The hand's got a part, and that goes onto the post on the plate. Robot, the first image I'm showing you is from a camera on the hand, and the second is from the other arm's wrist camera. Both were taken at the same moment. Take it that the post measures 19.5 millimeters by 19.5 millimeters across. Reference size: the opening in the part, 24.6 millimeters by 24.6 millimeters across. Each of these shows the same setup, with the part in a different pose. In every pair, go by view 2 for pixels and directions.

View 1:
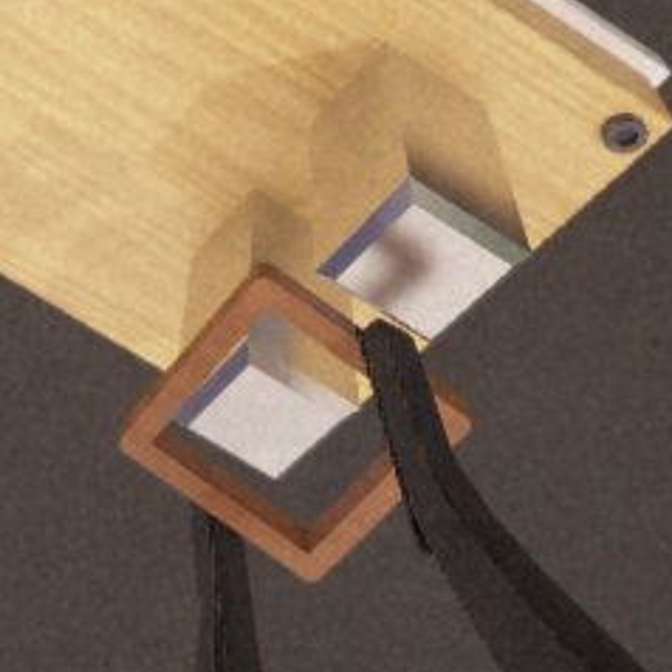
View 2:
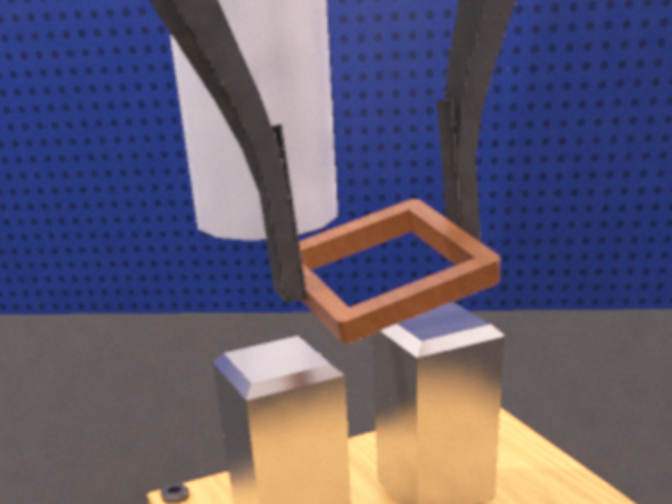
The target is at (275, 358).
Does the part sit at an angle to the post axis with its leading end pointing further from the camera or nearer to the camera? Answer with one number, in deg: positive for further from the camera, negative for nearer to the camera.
9
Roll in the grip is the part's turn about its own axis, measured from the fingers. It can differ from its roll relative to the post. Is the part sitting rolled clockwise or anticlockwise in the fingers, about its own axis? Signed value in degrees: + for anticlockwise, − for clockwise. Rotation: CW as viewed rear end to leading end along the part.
1
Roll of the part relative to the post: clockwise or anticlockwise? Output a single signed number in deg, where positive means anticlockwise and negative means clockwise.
-1
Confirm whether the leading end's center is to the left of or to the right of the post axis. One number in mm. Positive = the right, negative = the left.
21.1
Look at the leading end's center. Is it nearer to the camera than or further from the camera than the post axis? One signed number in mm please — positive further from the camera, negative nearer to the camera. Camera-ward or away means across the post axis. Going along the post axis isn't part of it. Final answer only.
2.0
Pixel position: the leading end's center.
(384, 278)
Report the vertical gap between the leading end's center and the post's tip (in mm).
13.3

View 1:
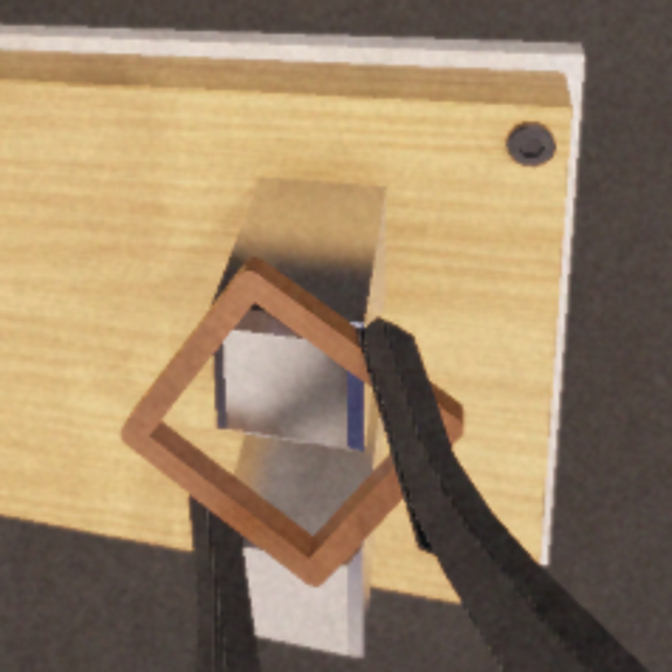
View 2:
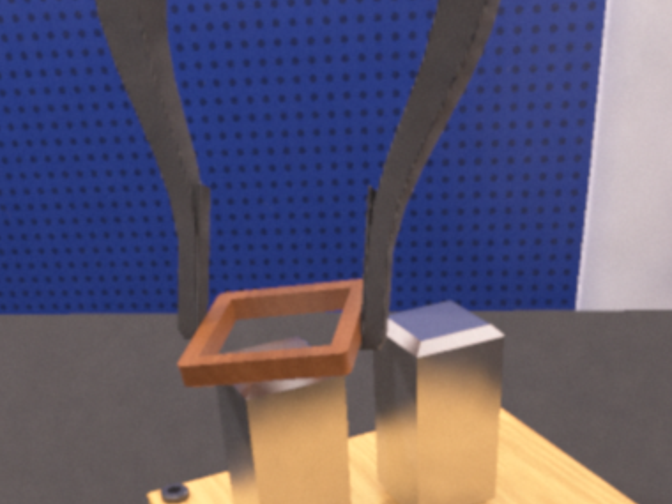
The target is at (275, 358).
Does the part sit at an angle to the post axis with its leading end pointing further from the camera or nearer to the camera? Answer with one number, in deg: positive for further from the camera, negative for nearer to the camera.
2
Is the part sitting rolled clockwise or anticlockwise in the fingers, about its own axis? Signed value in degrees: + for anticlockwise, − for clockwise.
5
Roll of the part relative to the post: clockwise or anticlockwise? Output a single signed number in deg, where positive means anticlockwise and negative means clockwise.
-34
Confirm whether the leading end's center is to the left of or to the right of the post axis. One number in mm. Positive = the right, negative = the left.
1.5
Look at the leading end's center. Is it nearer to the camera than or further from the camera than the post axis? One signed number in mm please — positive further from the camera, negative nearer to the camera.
1.3
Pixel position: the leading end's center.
(282, 342)
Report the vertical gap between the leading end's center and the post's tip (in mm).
2.5

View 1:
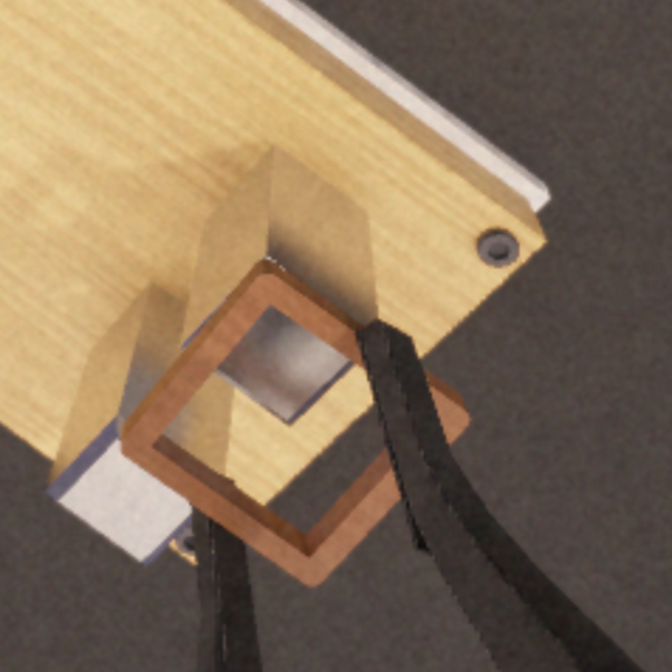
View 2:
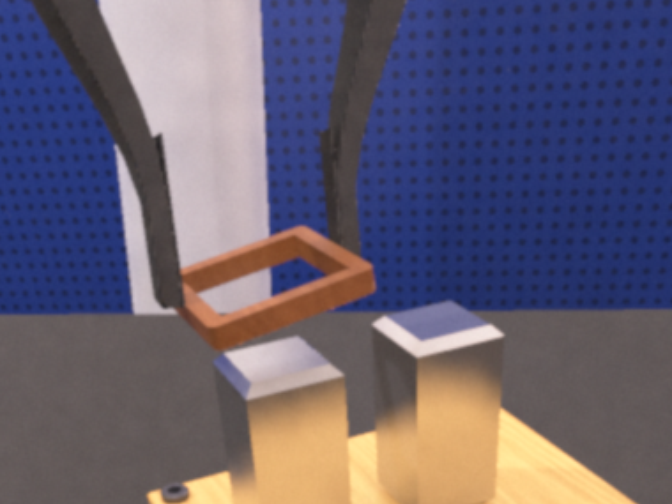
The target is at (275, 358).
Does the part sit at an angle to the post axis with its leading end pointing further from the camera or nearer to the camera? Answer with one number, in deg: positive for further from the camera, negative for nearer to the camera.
2
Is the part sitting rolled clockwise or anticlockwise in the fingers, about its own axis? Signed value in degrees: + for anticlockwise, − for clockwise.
0
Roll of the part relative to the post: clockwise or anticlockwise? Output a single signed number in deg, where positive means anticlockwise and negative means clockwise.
1
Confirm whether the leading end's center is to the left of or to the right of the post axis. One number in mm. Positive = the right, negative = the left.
-0.6
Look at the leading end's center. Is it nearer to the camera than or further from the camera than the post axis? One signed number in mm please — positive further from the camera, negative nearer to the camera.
1.9
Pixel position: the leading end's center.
(266, 295)
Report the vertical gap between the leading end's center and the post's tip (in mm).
11.6

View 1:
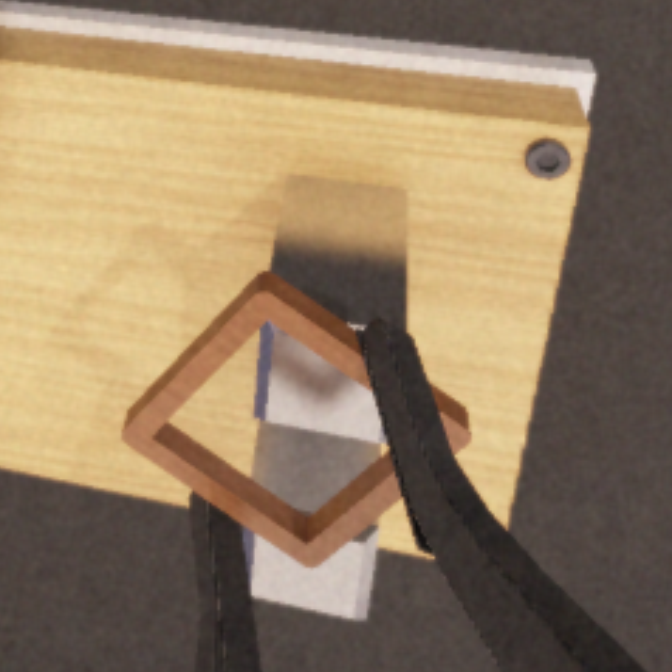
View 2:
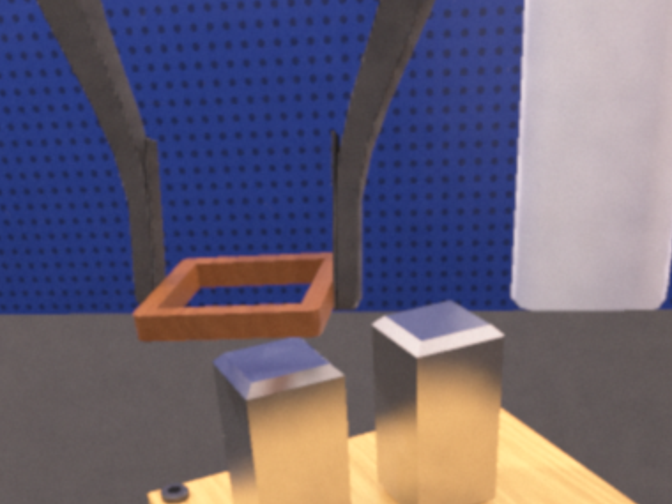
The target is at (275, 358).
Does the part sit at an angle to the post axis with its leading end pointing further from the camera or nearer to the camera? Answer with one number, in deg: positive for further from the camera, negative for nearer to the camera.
-2
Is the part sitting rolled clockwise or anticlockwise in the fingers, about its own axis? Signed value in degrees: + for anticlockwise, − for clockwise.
0
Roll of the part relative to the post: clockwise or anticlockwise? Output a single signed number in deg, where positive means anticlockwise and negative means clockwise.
-33
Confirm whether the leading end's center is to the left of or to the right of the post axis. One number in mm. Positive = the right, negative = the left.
-4.0
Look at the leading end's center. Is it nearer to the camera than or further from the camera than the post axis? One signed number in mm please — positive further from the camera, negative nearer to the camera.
-5.9
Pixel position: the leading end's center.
(248, 307)
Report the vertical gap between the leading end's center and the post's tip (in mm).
12.6
